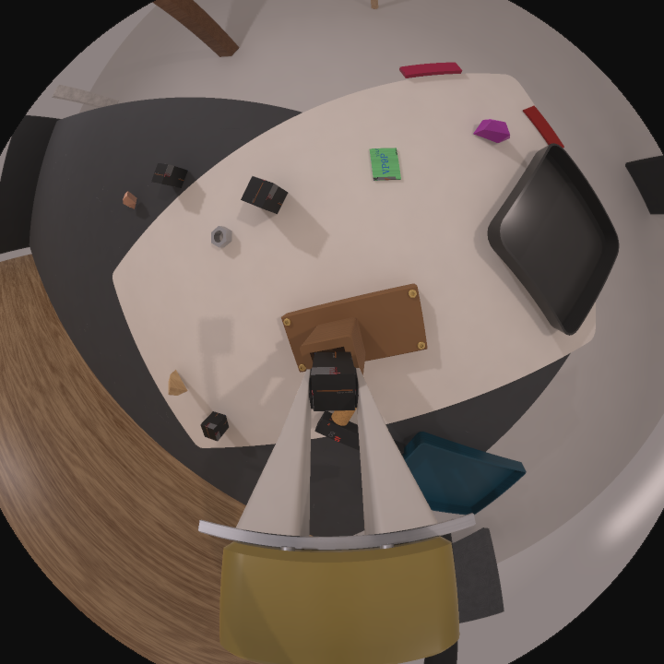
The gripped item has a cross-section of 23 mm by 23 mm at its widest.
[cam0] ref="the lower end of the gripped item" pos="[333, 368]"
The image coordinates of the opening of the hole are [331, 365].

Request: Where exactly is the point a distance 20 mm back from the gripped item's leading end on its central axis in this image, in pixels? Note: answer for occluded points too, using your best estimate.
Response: [333, 382]

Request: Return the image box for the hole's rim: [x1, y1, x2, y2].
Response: [309, 346, 352, 383]

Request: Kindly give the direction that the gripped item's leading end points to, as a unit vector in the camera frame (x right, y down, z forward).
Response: [-0.01, -0.26, 0.96]

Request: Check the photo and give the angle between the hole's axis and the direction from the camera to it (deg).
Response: 28.6

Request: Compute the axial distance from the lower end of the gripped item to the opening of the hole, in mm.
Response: 5

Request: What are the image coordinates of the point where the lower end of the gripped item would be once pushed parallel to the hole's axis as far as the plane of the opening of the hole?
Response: [334, 365]

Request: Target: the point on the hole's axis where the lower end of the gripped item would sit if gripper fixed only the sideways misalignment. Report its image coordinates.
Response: [330, 368]

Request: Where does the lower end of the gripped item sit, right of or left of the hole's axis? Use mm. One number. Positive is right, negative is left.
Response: 2

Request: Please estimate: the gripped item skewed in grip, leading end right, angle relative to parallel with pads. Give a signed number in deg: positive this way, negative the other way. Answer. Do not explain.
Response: 0.0

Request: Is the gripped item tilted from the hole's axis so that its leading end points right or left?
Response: Left

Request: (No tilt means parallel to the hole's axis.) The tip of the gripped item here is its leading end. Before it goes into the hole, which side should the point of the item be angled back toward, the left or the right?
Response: It should be angled back toward the right.

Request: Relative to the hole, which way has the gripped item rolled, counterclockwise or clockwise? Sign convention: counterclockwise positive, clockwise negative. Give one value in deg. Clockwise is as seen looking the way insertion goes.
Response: -13.8

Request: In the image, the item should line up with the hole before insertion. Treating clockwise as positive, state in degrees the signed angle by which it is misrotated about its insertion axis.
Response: +13.8°

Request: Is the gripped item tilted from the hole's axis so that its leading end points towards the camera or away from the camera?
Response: Away

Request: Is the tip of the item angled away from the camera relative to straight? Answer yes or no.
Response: yes
